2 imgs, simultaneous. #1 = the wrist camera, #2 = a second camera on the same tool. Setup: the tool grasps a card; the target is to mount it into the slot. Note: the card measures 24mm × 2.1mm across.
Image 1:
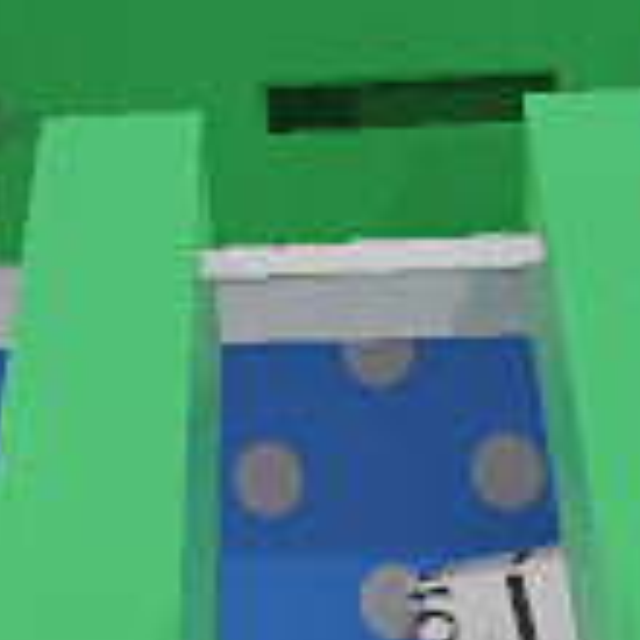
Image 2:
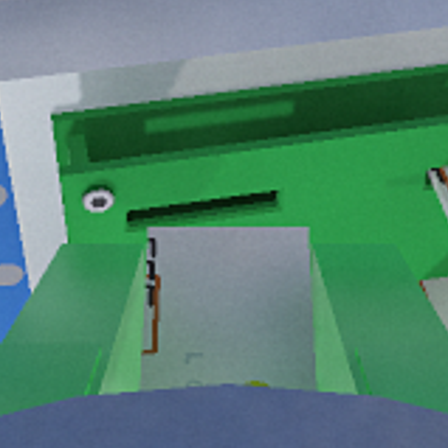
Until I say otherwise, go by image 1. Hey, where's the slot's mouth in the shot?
(407, 103)

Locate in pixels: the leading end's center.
(371, 262)

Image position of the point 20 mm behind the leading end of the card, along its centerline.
(371, 259)

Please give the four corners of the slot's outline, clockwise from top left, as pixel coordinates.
(263, 87), (552, 72), (555, 119), (265, 133)

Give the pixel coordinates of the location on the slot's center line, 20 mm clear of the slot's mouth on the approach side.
(361, 96)

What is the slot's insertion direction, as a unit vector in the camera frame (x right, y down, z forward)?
[0.27, 0.17, 0.95]

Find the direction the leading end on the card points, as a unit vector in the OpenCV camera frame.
[0.08, 0.22, 0.97]

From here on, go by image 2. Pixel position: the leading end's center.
(228, 230)

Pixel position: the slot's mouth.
(204, 211)

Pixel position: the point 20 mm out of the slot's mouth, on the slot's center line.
(227, 301)

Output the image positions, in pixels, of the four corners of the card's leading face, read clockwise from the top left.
(148, 226), (307, 226), (307, 235), (149, 235)

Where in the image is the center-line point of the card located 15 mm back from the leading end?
(228, 309)

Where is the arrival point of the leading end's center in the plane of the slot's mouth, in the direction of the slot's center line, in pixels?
(206, 154)

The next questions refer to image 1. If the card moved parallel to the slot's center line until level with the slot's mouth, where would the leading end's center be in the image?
(410, 256)

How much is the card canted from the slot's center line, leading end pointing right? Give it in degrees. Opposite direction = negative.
-11.4

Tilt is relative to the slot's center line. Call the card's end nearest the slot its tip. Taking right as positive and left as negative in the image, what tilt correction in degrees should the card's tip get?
11.4°

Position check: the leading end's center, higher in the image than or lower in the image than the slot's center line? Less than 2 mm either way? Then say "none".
Lower

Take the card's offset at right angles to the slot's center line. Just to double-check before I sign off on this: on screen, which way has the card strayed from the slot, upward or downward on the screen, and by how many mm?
Downward, 13.2 mm
